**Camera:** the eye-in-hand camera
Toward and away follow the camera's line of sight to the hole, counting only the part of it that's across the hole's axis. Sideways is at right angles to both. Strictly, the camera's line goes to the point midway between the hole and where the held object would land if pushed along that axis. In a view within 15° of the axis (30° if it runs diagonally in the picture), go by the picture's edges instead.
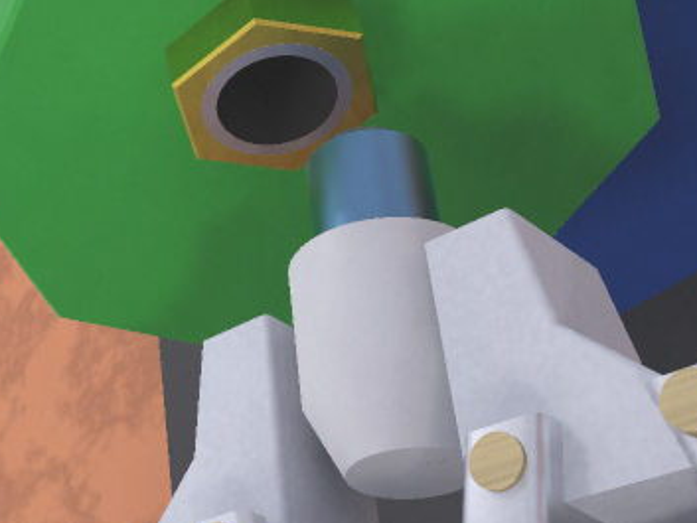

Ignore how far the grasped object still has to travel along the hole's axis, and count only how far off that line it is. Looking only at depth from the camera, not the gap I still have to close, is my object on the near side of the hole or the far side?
It's on the far side.
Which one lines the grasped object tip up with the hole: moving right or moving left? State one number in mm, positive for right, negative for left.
-7
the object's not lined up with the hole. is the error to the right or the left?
to the right
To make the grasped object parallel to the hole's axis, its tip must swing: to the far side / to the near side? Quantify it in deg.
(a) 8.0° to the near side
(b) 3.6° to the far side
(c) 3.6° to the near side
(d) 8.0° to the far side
d
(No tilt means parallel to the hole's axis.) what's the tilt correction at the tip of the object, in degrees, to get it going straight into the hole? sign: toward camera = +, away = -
-8.0°
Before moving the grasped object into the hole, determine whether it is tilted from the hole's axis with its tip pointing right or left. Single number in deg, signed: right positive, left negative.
6.9
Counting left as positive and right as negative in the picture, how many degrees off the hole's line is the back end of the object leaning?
6.9°
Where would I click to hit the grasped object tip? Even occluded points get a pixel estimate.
[364, 150]
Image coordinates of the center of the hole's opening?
[276, 101]
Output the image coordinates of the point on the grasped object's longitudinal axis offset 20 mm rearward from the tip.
[390, 321]
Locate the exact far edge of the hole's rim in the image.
[289, 141]
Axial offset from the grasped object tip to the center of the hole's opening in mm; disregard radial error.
8 mm
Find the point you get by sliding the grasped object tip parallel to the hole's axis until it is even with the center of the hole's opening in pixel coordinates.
[348, 100]
